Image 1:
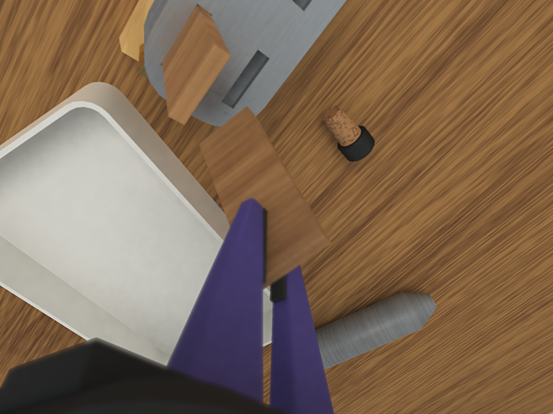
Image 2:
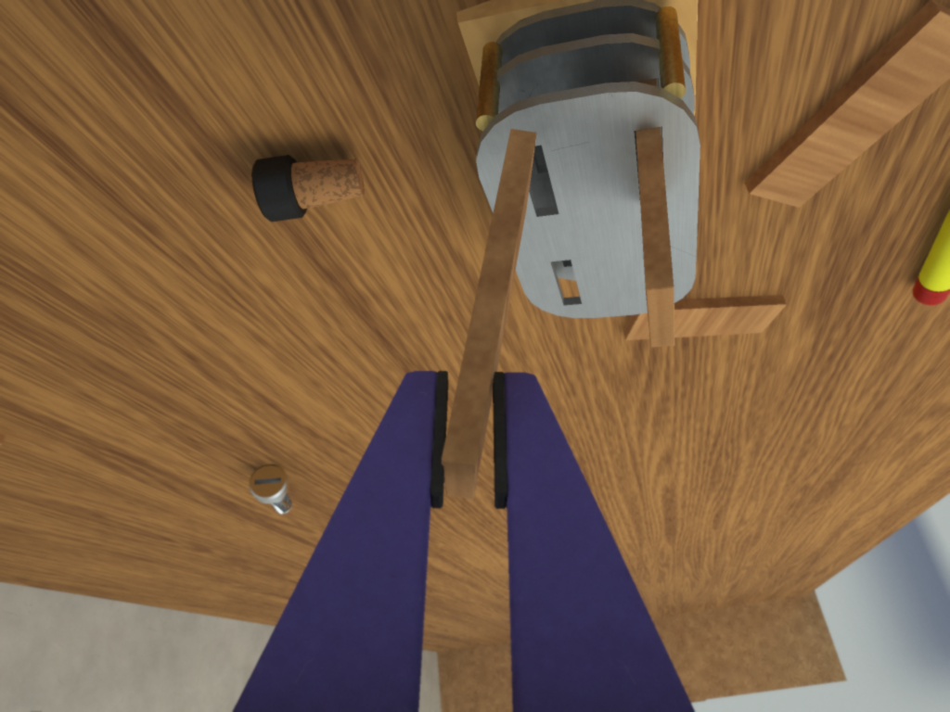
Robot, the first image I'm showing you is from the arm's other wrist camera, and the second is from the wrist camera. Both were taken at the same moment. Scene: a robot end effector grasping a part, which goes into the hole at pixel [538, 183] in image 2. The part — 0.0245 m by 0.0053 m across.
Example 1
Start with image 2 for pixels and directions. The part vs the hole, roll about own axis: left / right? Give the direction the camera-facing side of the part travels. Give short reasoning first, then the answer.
Across its tip, its midline runs from [507, 169] to [531, 173]
Matched to the hole, that would run from [507, 171] to [531, 170]
So it's rolled about 17° right
Answer: Right

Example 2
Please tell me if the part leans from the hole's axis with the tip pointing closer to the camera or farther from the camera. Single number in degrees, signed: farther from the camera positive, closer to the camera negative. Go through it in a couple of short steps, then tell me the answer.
If it were straight, the part would be seen about 47° from end-on
It's seen about 49° from end-on
Its rear end leans 49 - 47 = 2° farther from the camera, so its tip points closer to the camera
Answer: -2

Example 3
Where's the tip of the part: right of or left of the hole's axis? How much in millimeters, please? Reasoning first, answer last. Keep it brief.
Tip at [519, 171], hole at [538, 183]
Gap along the axis ≈ 11.9 mm
Pushed straight in, it lands at [521, 131]
Its miss has a component of 19.5 px left
Scale that way ≈ 4.19 px/mm
Offset = 19.5 / 4.19 = 4.7 mm
Answer: 4.7 mm left

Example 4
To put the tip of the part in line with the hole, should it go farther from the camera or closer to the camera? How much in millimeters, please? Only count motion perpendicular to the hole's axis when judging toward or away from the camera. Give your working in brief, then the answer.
Image 2: tip at [519, 171], hole at [538, 183]
Image 1: tip at [226, 129], hole at [245, 80]
Let g be the gap along the axis, d the offset away from image 2's camera, and s the offset to the right in image 2
s ≈ -4.7 mm
In image 2 it looks -2.6 mm out along the axis: 0.74 g + 0.67 d + 0.01 s = -2.6
In image 1 it looks -15.4 mm across the axis (right is positive): 0.97 d - 0.24 s = -15.4
Solving: g = 12.0 mm, d = -17.0 mm
Answer: 17.0 mm farther

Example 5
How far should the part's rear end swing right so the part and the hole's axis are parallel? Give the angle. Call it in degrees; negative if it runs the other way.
6

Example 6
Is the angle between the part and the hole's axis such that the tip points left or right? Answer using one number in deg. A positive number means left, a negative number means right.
-6
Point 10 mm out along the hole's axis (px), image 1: [250, 90]
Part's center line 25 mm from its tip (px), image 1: [244, 166]
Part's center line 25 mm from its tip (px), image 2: [500, 266]
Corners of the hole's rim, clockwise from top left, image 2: [515, 148], [541, 145], [559, 214], [536, 216]
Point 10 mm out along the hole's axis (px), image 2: [537, 215]
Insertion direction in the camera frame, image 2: [0.06, -0.89, 0.45]
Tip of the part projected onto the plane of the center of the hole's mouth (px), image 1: [221, 115]

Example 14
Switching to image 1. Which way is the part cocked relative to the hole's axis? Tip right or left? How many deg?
4 degrees left

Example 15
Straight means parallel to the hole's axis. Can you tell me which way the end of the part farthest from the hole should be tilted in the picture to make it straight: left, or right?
Left

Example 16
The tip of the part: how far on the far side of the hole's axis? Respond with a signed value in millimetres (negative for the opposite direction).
10.2

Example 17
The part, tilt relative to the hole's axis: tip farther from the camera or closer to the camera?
Closer

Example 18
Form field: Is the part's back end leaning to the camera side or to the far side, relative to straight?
The back end leans 6° to the far side.
